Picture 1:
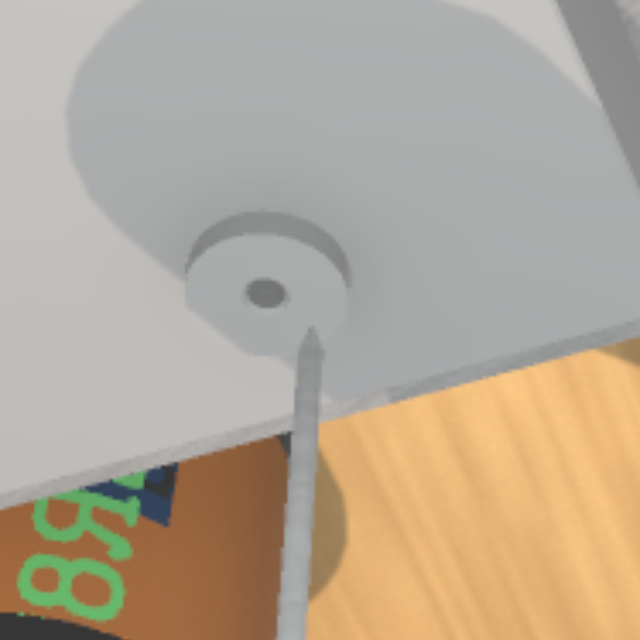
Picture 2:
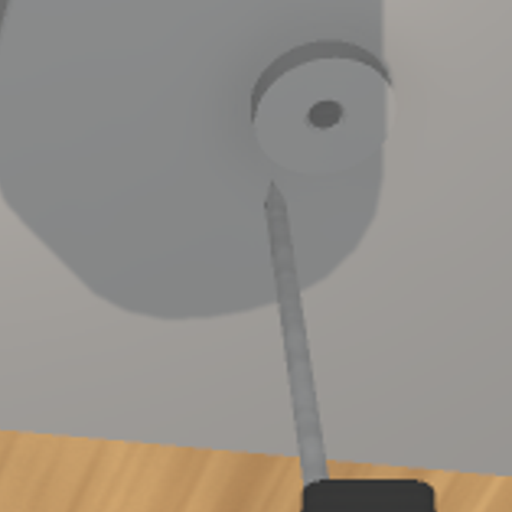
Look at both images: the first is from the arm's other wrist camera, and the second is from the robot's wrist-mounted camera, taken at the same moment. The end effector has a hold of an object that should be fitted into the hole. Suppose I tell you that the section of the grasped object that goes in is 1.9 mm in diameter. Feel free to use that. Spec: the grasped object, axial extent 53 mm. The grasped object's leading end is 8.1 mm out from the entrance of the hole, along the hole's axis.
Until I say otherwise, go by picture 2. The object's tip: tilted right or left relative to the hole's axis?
right

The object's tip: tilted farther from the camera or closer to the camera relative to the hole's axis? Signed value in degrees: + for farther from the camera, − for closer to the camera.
0
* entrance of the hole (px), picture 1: (265, 296)
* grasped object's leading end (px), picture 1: (312, 326)
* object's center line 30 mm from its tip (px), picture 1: (291, 624)
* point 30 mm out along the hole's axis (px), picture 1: (229, 582)
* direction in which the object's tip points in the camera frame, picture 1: [0.06, -0.64, 0.77]
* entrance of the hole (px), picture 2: (326, 117)
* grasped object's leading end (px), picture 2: (272, 182)
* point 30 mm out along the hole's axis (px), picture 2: (391, 349)
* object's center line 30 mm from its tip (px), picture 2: (311, 450)
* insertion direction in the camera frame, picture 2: [-0.20, -0.48, 0.86]
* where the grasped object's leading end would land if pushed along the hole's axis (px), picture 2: (259, 127)
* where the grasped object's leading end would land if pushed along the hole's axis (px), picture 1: (319, 257)

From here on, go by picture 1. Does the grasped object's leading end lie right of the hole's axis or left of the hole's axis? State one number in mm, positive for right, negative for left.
3.9
